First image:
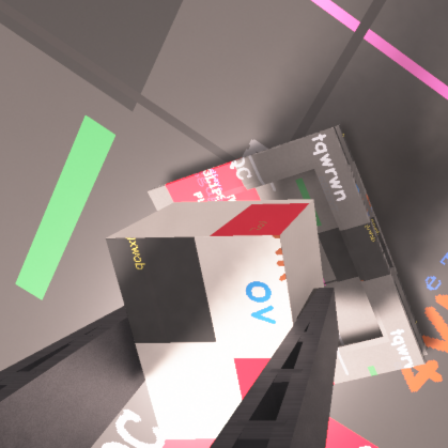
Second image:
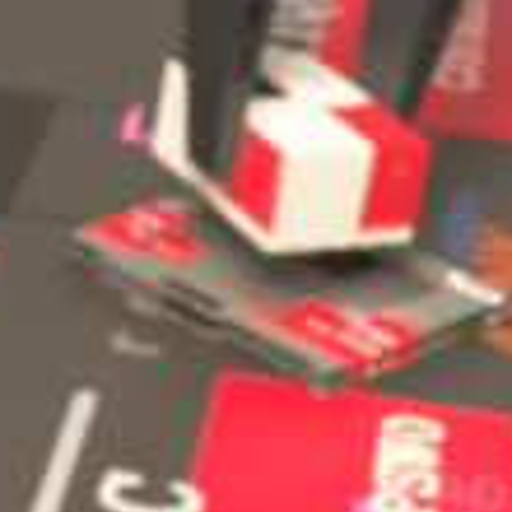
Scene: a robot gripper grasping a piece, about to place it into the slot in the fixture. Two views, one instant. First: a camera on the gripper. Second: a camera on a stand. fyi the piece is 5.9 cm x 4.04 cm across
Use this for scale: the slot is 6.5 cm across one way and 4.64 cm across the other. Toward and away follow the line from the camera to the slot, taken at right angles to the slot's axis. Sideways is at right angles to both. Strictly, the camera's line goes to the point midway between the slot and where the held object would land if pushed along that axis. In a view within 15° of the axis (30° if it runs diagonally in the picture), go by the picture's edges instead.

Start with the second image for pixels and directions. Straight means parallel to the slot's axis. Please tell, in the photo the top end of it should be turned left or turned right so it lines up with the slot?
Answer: left
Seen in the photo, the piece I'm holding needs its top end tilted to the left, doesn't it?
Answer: Yes
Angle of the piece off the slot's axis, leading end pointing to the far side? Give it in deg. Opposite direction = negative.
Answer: -1.3
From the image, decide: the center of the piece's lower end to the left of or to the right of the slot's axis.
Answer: left
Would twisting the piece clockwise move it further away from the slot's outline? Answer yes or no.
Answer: Yes
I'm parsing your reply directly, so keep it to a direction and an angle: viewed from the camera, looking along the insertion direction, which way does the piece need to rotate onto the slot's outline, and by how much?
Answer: counterclockwise 17.0°
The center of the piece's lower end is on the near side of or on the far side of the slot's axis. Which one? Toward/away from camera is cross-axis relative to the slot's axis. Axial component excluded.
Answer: far side
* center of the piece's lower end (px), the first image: (259, 291)
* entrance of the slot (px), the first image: (289, 275)
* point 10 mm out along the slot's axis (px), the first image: (276, 289)
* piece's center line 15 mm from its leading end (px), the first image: (236, 319)
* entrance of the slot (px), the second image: (282, 260)
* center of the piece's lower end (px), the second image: (277, 195)
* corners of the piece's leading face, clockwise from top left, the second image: (153, 151), (286, 143), (408, 241), (268, 251)
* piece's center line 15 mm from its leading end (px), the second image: (288, 141)
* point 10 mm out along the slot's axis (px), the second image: (287, 225)
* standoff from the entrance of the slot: 17 mm
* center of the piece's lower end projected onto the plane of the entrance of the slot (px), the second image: (270, 255)
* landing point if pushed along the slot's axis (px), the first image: (283, 266)
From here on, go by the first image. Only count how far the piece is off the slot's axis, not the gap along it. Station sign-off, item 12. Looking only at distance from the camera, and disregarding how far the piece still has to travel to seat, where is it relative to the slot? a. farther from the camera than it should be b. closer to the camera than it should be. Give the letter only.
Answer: b
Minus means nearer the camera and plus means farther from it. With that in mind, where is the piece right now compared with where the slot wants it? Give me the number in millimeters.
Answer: -1 mm
